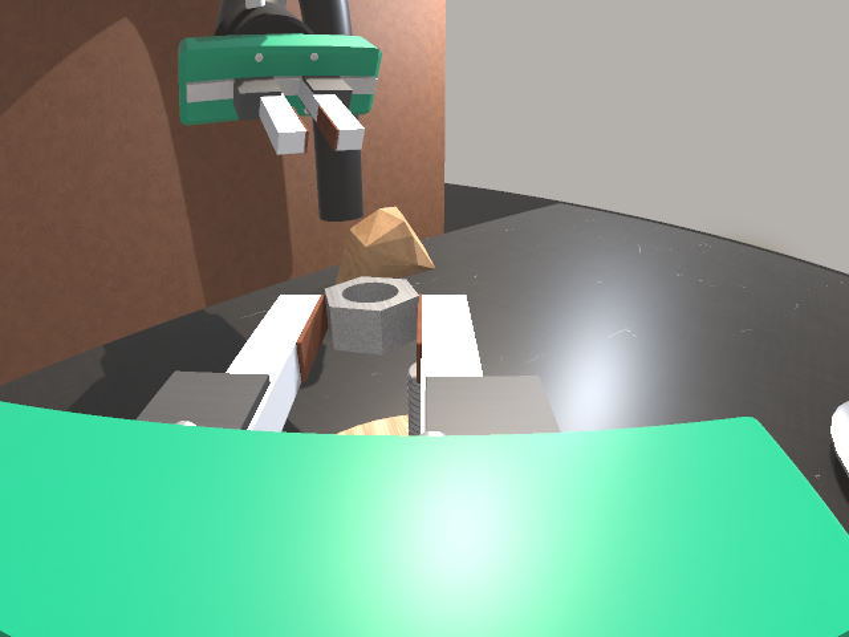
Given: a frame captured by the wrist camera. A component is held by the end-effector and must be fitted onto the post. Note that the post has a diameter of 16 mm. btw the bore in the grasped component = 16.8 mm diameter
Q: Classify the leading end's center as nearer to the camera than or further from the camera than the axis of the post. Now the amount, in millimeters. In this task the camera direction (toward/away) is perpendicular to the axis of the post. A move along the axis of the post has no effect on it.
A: Further, 3.1 mm

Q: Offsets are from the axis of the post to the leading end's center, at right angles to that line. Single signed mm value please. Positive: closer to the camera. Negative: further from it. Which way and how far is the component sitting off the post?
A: -3.1

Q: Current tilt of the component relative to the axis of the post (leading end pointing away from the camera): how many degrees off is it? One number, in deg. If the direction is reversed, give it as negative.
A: -0.7

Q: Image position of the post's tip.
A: (432, 370)

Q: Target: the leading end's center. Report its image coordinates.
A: (372, 333)

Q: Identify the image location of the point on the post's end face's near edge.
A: (433, 383)

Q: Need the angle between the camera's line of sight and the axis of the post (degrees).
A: 58.6°

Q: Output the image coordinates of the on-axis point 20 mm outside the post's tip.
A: (432, 312)

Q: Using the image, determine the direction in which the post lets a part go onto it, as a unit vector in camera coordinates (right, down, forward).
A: [0.00, 0.91, 0.42]

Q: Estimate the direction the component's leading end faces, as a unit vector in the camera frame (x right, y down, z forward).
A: [0.01, 0.91, 0.41]

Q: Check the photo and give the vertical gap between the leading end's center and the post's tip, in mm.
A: 11.9 mm

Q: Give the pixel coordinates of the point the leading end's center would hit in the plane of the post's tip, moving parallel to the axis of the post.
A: (374, 367)
